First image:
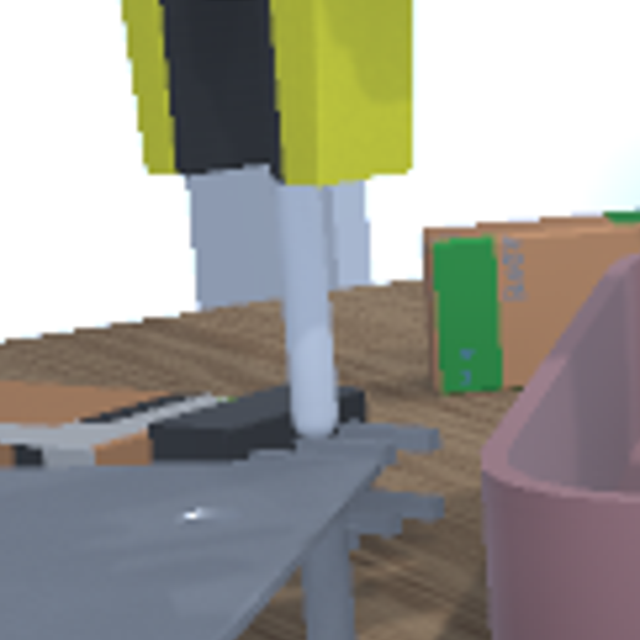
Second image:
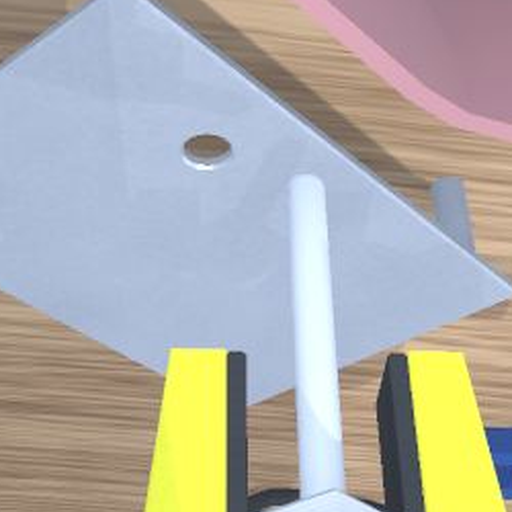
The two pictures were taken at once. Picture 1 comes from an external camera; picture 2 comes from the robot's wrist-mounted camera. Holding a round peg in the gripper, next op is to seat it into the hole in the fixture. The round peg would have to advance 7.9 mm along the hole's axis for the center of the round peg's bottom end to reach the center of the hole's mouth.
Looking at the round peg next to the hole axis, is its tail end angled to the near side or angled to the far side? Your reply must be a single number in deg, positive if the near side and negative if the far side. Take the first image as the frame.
0
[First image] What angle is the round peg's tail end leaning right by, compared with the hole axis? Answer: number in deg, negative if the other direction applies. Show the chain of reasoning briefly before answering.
Tip at (317, 437)
20 mm back along its center line: (298, 213)
If it were straight, that would be at (298, 213)
The difference has a component of 0.0 px left
At about 11.38 px/mm, that's 0.0 / 11.38 = 0.0 mm
Its tail end leans asin(0.0 / 20) = 0° that way
Answer: 0
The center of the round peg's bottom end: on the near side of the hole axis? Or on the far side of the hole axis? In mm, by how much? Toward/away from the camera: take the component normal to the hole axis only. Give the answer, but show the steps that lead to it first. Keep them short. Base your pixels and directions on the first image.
The first image: tip at (317, 437), hole at (208, 517)
The second image: tip at (304, 176), hole at (207, 152)
Let g be the gap along the axis, d the offset away from the first image's camera, and s the offset to the right in the first image
s ≈ 10.5 mm
In the first image it looks 6.3 mm out along the axis: 0.98 g + 0.22 d = 6.3
In the second image it looks 10.9 mm across the axis (right is positive): -0.85 d + 0.53 s = 10.9
Solving: g = 7.8 mm, d = -6.3 mm
Answer: 6.3 mm to the near side
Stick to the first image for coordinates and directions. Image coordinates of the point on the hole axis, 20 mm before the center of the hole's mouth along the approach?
(188, 303)
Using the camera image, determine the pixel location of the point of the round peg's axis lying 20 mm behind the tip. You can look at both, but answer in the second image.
(313, 332)
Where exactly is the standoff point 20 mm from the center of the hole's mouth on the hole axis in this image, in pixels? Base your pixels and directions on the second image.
(204, 294)
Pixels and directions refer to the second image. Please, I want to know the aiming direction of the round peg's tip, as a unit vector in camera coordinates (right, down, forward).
[0.01, -0.76, 0.65]
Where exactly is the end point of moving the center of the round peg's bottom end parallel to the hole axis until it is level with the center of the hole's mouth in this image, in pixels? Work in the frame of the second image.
(301, 122)
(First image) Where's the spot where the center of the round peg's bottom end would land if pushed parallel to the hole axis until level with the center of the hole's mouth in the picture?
(324, 523)
